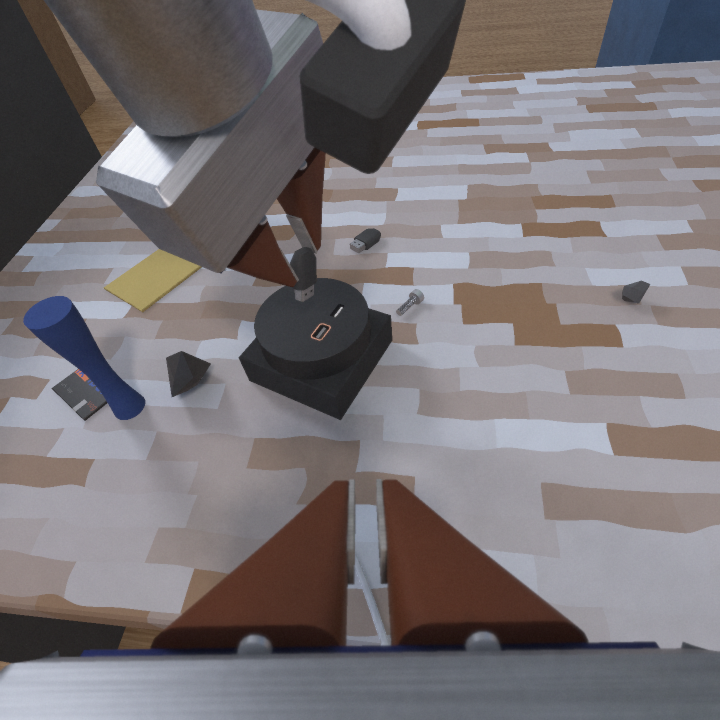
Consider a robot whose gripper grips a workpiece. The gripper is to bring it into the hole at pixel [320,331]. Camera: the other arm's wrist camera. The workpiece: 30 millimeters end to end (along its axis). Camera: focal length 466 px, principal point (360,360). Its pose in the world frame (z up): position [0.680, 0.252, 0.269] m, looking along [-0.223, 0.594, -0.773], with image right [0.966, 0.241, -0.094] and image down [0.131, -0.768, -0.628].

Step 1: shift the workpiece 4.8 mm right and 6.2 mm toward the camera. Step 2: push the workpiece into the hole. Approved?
No. Tilt the workpiece's back end 11 degrees left and 12 degrees toward the camera, pivoting on its tip. Roll it 4 degrees counterclockwise, as seen from its back end. Then make that move, and push it straight in.
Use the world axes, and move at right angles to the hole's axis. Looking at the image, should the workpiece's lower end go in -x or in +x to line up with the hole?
+x
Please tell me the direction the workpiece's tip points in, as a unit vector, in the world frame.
[-0.07, -0.27, -0.96]
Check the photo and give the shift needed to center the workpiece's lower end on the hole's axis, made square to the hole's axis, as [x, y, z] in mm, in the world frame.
[7.1, -3.3, 0.0]
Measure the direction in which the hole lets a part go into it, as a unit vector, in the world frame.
[0.00, 0.00, -1.00]
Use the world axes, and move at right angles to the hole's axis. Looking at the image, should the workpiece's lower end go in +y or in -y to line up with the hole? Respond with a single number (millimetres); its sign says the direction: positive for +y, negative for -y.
-3.3
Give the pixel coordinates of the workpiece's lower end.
(304,297)
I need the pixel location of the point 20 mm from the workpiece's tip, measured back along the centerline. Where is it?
(303,267)
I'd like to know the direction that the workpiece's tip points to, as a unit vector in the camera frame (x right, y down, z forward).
[-0.04, 0.80, 0.60]
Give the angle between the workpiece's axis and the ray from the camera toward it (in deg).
61
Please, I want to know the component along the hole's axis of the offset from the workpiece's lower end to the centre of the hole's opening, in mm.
26.9
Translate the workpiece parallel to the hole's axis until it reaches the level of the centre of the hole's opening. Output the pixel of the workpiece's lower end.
(312,326)
